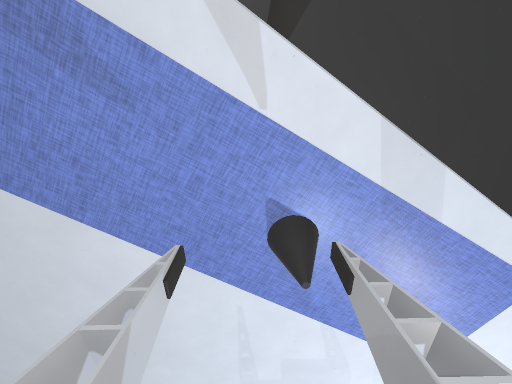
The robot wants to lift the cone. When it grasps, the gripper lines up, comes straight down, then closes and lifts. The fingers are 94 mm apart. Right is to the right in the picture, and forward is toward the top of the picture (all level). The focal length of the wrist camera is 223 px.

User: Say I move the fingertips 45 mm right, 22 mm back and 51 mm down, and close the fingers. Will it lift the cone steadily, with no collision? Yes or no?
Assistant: No
